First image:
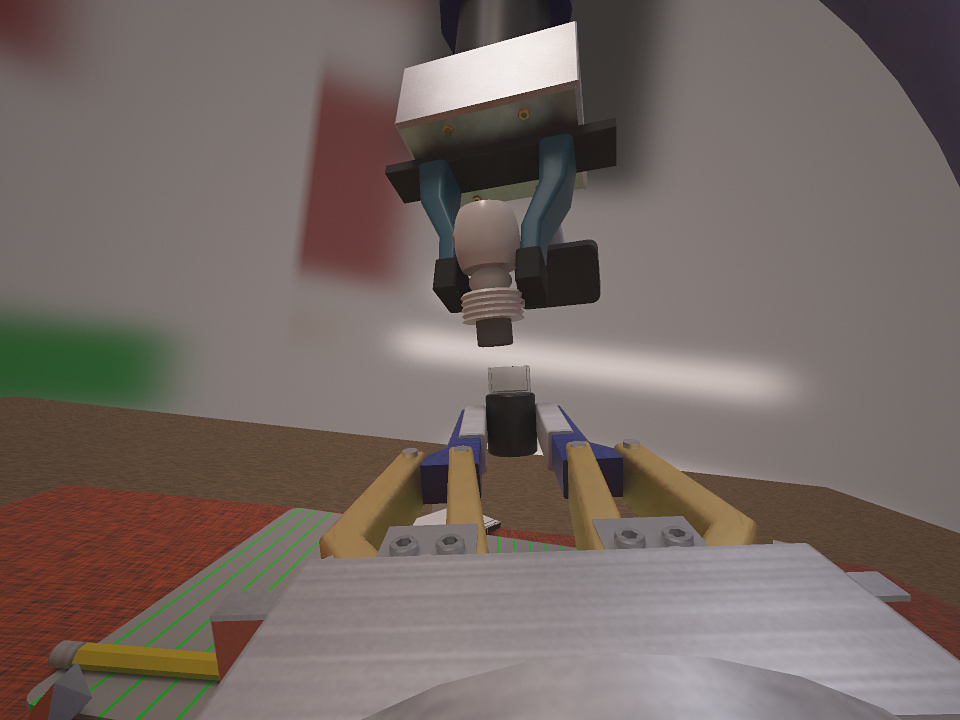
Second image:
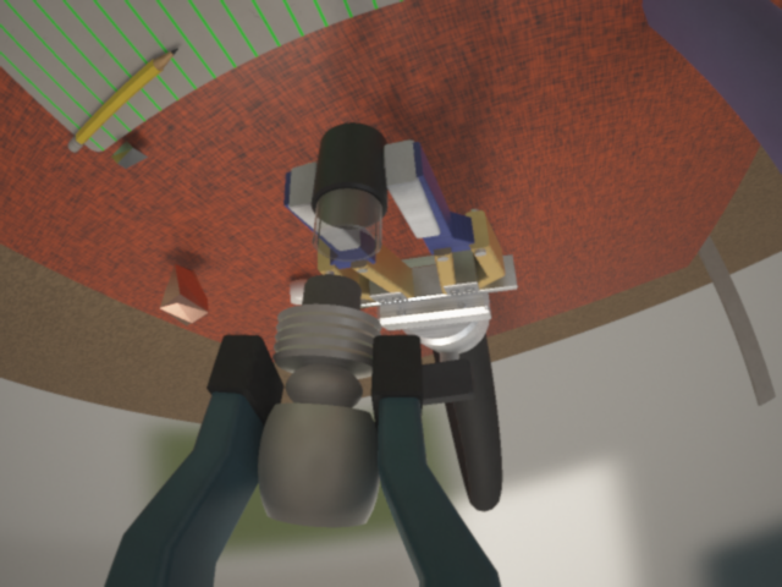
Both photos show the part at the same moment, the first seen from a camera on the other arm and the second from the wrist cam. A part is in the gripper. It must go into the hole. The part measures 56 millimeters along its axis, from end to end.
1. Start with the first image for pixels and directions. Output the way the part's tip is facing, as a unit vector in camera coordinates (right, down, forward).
[0.08, 1.00, -0.04]
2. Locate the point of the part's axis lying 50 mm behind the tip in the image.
x=485, y=226
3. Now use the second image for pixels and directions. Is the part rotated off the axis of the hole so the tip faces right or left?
right
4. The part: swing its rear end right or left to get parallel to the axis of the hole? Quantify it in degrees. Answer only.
right, 1.8°
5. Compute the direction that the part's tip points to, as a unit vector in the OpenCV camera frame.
[0.03, -0.91, 0.42]
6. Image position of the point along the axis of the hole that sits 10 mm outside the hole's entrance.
x=344, y=280
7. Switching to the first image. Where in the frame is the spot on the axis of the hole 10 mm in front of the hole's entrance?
x=507, y=343
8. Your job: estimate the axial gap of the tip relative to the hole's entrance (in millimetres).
8.9 mm
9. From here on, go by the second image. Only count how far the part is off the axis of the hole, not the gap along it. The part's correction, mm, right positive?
2.8 mm
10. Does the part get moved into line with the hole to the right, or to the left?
right
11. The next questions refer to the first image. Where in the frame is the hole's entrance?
x=508, y=366
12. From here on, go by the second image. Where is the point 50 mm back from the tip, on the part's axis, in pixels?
x=318, y=491
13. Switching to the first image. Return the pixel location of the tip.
x=495, y=345
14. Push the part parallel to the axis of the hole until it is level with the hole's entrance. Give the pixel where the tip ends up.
x=496, y=367
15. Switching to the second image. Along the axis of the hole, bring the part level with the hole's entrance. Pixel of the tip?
x=335, y=256
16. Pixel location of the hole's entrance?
x=346, y=245
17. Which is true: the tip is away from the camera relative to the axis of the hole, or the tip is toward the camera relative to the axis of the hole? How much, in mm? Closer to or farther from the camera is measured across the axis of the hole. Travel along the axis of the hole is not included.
away, 6.0 mm
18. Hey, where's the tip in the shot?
x=333, y=286
